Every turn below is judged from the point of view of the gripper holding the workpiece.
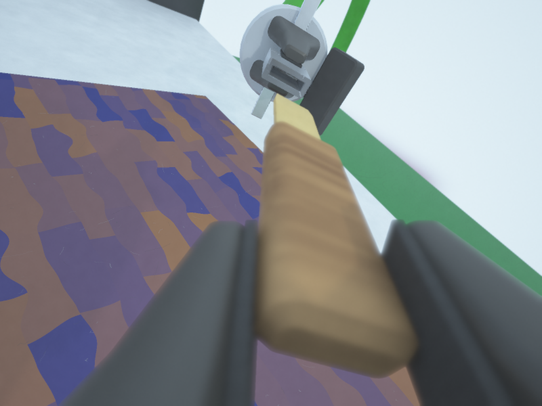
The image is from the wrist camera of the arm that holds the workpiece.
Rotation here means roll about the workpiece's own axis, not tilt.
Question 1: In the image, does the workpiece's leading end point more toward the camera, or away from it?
Away

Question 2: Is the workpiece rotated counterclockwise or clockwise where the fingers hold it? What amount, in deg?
Clockwise, 27.7 degrees
